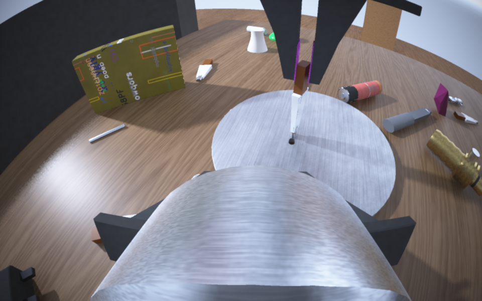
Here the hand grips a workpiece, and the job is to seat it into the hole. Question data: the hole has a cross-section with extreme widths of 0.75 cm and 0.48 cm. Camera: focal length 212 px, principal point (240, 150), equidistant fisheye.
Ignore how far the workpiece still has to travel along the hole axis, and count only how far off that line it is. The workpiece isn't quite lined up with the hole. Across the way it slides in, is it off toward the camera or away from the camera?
away
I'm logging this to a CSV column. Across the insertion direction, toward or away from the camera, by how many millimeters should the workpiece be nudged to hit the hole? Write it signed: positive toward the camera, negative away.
7.0
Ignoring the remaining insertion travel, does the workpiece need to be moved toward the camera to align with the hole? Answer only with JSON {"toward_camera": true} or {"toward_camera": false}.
{"toward_camera": true}
